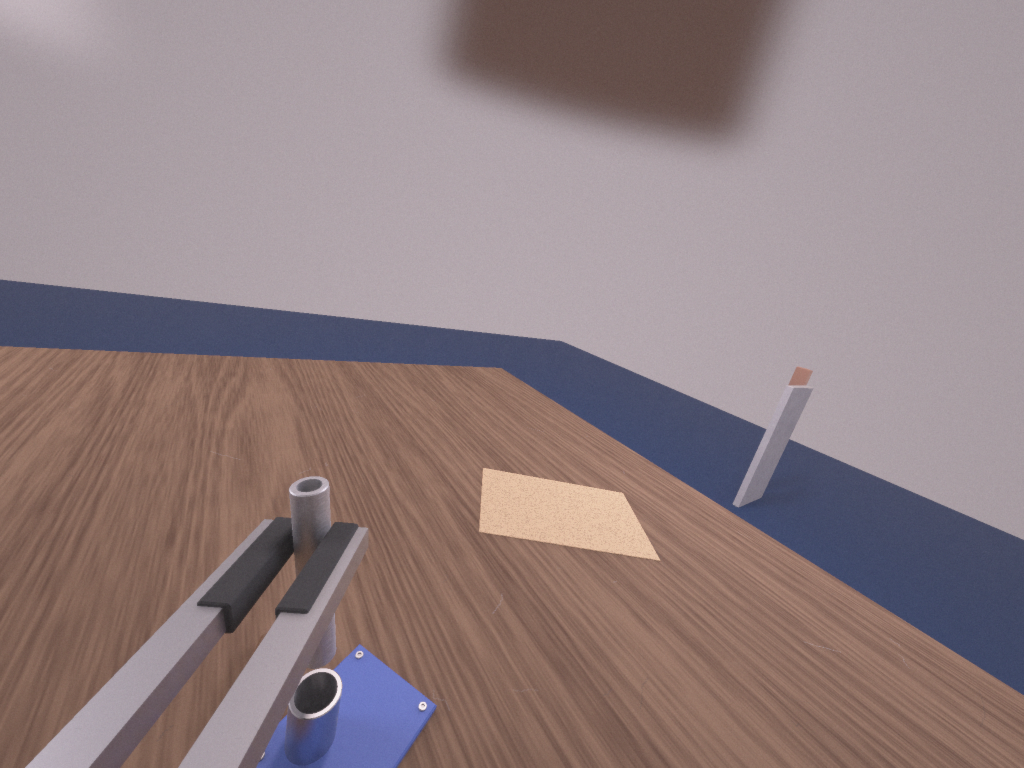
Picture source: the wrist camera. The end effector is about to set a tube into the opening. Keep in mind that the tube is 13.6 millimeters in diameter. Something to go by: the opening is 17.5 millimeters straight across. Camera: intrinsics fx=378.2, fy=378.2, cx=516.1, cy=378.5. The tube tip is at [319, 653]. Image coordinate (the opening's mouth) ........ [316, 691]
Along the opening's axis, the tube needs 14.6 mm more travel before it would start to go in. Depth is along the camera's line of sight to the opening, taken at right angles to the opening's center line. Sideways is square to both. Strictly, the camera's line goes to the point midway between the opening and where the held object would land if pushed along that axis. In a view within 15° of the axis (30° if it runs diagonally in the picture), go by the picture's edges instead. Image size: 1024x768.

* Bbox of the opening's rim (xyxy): [293, 671, 337, 714]
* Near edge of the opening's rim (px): [313, 713]
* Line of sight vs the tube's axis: 39 degrees
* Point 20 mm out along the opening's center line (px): [320, 659]
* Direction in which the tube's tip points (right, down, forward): [-0.11, 0.95, 0.29]
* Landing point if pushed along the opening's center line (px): [317, 676]
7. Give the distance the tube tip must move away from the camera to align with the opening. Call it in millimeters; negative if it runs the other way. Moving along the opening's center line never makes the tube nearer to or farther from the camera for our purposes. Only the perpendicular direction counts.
-6.7
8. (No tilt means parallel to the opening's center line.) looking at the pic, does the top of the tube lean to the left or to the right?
left
